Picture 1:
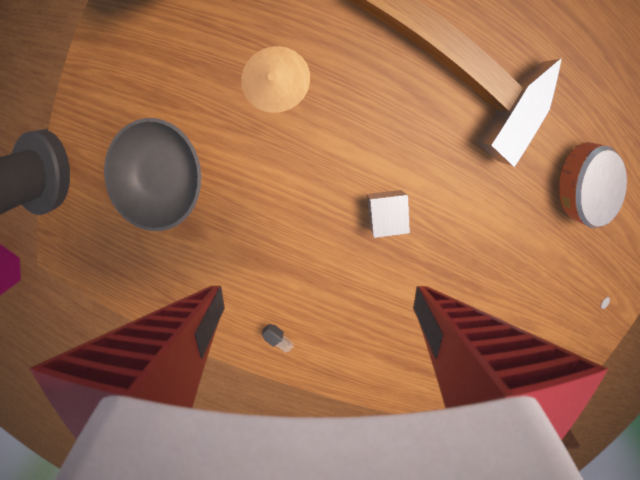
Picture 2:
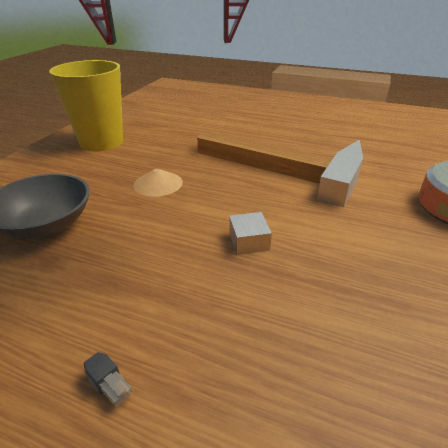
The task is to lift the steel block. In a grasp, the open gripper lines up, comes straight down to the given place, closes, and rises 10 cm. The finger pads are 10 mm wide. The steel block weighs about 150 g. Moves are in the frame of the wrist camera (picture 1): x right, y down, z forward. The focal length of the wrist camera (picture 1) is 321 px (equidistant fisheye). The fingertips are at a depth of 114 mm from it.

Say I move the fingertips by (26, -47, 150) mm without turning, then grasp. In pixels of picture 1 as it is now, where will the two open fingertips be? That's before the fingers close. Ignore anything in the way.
(308, 209) and (392, 209)

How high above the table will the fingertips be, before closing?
5 mm

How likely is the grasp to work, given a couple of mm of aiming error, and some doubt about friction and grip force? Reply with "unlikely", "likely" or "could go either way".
unlikely
